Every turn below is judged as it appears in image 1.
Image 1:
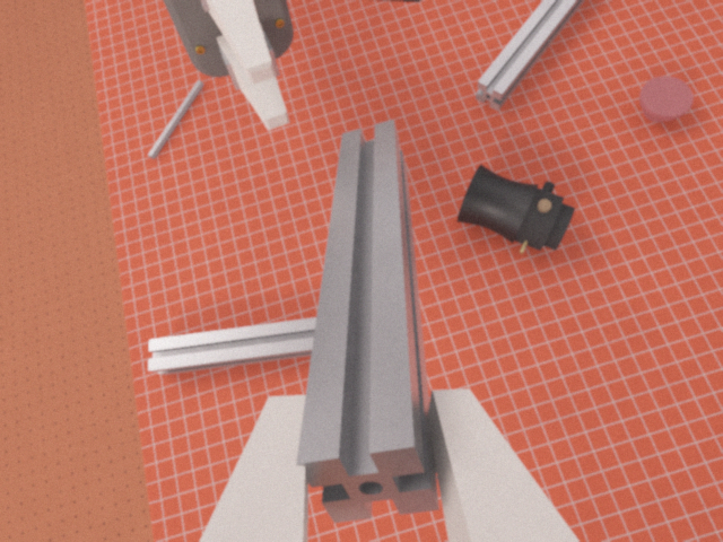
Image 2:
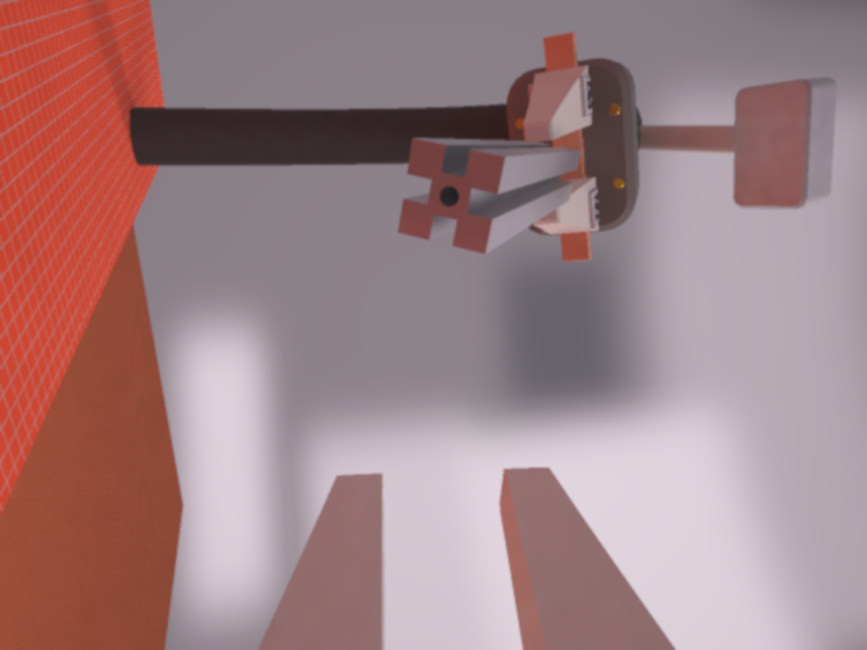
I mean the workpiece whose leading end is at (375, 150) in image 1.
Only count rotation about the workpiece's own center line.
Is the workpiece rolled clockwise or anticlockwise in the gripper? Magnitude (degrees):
17.8° anticlockwise
